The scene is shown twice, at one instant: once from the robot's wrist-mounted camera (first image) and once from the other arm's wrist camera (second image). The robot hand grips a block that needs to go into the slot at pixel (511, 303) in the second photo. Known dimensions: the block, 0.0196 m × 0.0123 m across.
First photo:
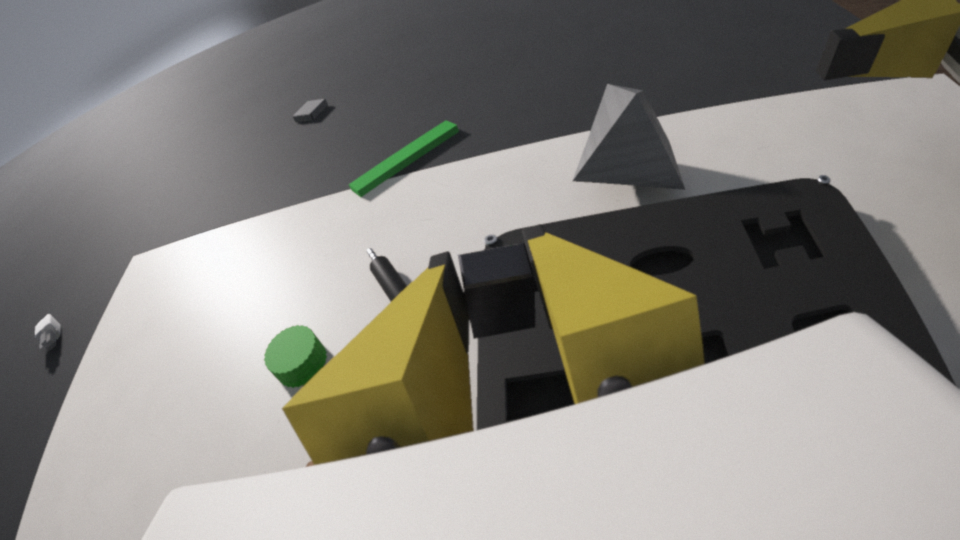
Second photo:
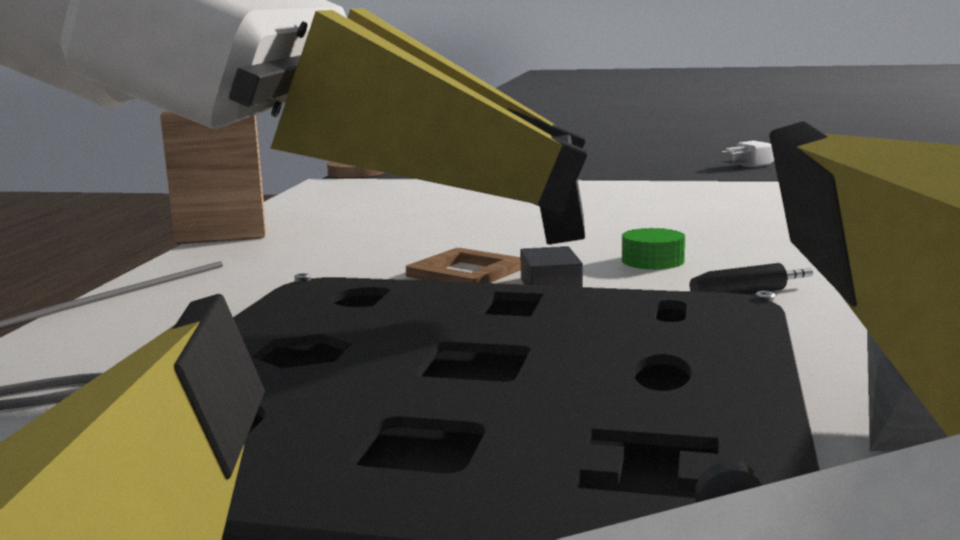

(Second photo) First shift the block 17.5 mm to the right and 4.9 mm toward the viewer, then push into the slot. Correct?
No. That move goes the wrong way. Swing the block's top 9.4 degrees to the right and 8.4 degrees away from the viewer, pivoting on its bottom. Twist it 8.2 degrees clockwise, as seen from its top. Move the block 17.5 mm to the left and 4.9 mm toward the viewer. Then guide it straight in.
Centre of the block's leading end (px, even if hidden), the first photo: [501, 318]
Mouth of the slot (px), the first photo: [540, 394]
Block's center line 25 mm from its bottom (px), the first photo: [496, 271]
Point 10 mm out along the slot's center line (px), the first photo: [535, 378]
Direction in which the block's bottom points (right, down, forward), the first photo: [0.09, 0.60, 0.80]
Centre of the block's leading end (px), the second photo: [566, 231]
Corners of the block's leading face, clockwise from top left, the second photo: [549, 223], [581, 218], [583, 239], [549, 245]
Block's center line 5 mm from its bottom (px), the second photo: [563, 217]
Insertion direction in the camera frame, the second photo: [0.03, 0.96, 0.27]
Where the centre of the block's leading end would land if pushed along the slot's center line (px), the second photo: [566, 298]
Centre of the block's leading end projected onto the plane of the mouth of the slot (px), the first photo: [515, 357]

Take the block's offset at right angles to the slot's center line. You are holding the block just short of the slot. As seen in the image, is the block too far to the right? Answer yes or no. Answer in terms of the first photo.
No
